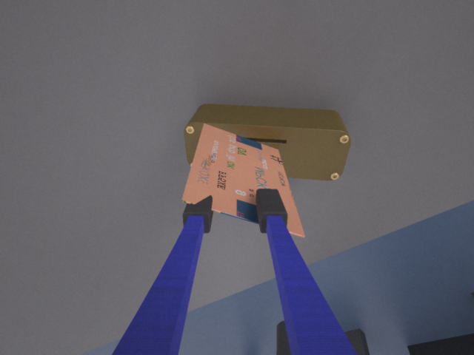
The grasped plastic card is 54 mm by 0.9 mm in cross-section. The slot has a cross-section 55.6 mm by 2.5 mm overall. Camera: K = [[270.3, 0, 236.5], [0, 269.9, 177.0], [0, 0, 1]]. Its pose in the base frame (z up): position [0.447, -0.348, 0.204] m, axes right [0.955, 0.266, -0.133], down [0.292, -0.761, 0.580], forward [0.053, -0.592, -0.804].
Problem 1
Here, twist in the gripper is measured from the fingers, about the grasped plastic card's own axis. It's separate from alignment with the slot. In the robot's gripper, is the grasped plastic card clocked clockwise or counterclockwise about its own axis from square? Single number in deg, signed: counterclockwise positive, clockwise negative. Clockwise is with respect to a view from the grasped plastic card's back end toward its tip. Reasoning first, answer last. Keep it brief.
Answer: Across its tip, its midline runs from (205, 124) to (276, 149)
Square in the fingers, that would run from (204, 137) to (279, 137)
So it's rolled about 21° clockwise
So: -21

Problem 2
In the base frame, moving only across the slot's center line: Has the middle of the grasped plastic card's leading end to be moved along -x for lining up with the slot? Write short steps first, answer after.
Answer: Move right ≈ 3.2 mm, along [1.00, 0.07, 0.00]
Move to the far side ≈ 3.2 mm, along [0.07, -1.00, 0.00]
x: 3.2 × 1.0 + 3.2 × 0.07 = 3.4 mm
So: no

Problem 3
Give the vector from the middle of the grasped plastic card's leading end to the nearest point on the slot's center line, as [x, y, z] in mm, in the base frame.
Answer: [3.4, -2.9, 0.0]

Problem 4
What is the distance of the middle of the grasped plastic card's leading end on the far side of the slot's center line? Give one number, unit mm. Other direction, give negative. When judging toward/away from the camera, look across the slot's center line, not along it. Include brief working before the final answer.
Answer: Tip at (241, 137), slot at (246, 139)
Gap along the axis ≈ 4.1 mm
Pushed straight in, it lands at (242, 134)
Its miss has a component of 4.1 px to the near side
Scale that way ≈ 1.29 px/mm
Offset = 4.1 / 1.29 = 3.2 mm
So: -3.2

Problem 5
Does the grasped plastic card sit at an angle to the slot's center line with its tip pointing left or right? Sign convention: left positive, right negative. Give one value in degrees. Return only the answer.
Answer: 7

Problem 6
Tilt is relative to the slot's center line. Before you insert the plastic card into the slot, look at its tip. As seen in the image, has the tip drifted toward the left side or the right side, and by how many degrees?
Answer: The left side, 7 degrees

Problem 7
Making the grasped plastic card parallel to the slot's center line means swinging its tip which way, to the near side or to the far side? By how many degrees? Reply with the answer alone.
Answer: near side, 6 degrees

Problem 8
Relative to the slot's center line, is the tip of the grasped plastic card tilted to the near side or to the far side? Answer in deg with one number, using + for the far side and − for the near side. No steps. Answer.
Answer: 6

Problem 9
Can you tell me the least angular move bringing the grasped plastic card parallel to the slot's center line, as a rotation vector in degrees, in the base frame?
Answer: [6, -6, 0]

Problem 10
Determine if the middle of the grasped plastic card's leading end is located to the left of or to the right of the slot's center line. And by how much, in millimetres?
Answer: left, 3.2 mm

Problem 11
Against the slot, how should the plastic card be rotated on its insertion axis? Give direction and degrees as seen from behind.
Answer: Anticlockwise 21°

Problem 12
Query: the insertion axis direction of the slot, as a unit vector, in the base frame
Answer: [0.00, 0.00, -1.00]
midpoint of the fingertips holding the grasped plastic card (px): (235, 197)
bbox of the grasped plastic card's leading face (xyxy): [205, 123, 276, 149]
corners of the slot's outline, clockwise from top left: (206, 135), (286, 140), (286, 143), (207, 138)
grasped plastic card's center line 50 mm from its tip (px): (243, 174)
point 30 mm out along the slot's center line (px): (240, 162)
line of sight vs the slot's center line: 28 degrees
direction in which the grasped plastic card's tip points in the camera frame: [0.00, -0.52, 0.85]
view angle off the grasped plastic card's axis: 23 degrees
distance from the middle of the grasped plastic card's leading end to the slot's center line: 4.5 mm
